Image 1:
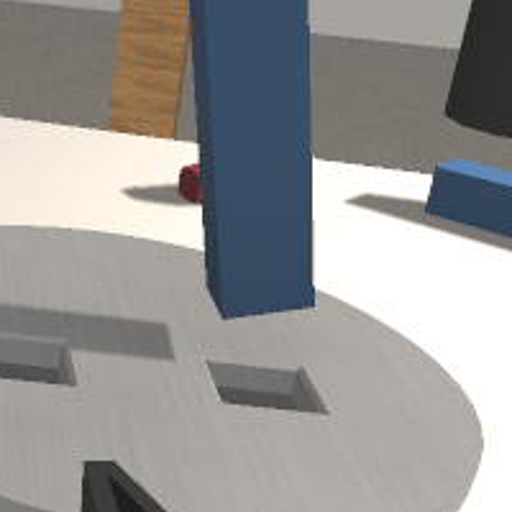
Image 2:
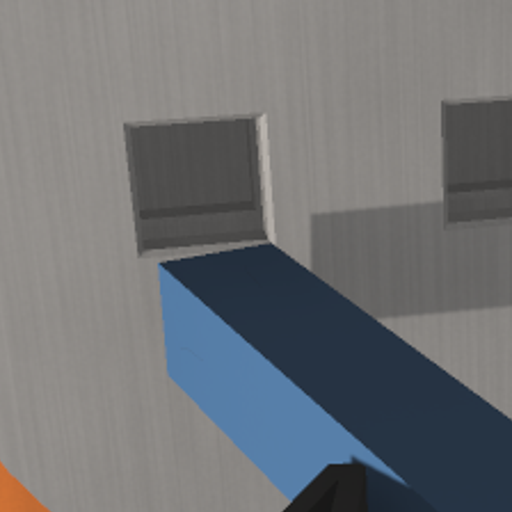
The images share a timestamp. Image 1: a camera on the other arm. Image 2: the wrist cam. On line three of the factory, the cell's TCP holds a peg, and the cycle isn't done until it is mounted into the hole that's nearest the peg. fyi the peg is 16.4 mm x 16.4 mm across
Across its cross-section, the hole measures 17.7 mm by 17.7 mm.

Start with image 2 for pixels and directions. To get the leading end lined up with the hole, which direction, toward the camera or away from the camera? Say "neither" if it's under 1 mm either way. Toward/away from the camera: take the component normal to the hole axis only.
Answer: Toward
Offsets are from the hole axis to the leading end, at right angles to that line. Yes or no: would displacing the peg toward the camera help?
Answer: Yes
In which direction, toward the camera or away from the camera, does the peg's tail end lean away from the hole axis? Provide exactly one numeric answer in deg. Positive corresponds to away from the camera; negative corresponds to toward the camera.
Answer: 5
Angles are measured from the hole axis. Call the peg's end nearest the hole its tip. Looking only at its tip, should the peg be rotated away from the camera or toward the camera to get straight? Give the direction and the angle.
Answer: Away from the camera, 5°
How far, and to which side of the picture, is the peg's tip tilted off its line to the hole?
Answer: 15° to the left
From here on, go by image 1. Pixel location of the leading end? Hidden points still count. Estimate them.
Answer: (258, 297)
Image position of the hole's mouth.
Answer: (262, 383)
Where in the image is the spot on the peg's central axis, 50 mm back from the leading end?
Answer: (247, 19)
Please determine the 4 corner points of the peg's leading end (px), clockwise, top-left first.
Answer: (206, 287), (292, 275), (314, 307), (222, 320)
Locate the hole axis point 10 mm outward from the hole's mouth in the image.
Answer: (276, 333)
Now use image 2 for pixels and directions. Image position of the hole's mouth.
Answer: (201, 186)
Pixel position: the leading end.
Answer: (219, 308)
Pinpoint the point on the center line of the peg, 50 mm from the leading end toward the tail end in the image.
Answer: (387, 455)
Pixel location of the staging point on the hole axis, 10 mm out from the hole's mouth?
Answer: (208, 206)
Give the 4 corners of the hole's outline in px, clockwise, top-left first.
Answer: (130, 128), (260, 119), (269, 241), (144, 252)
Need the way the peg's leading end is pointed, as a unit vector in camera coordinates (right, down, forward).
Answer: [-0.52, -0.39, 0.76]
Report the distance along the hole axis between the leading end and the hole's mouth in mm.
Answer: 10.7 mm
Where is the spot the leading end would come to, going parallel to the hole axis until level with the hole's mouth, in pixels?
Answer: (211, 283)
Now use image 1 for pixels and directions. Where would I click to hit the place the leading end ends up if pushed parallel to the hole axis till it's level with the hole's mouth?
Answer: (244, 348)
